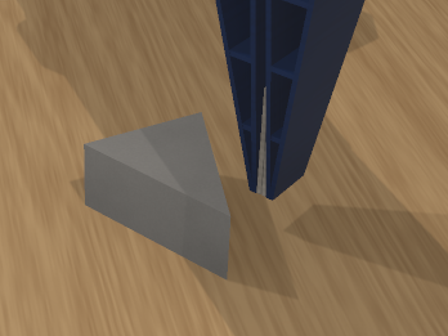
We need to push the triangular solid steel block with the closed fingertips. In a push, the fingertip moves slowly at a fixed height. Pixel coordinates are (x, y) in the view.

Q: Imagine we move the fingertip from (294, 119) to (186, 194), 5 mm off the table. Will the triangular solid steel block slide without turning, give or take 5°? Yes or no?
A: No
